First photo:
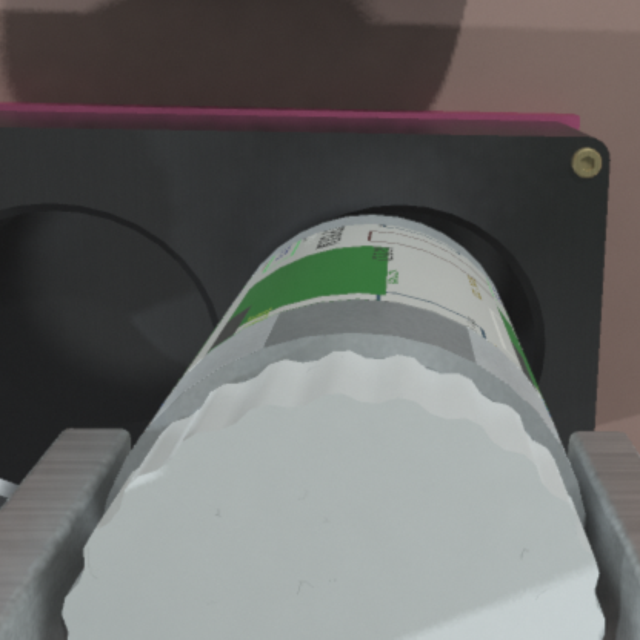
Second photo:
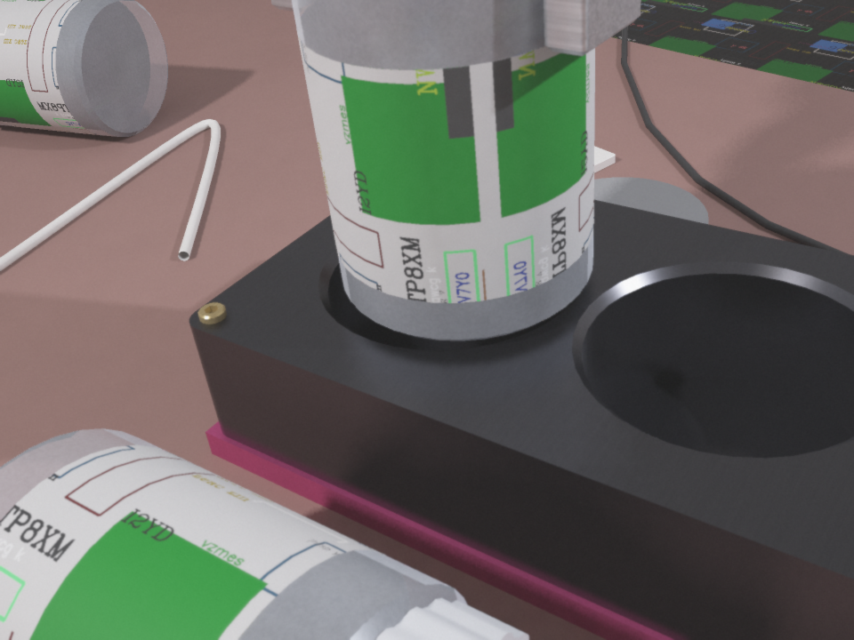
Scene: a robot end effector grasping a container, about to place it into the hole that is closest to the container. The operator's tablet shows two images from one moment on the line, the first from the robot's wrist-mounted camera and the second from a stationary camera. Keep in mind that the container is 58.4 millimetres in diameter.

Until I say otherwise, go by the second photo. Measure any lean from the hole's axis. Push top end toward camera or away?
away
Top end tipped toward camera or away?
toward
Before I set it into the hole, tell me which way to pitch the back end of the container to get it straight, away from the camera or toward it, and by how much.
Away from the camera by 2°
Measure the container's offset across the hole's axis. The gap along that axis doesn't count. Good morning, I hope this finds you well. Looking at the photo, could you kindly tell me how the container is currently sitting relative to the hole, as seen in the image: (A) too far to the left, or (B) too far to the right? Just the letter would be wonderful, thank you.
B
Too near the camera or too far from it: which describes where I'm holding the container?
Too near the camera.
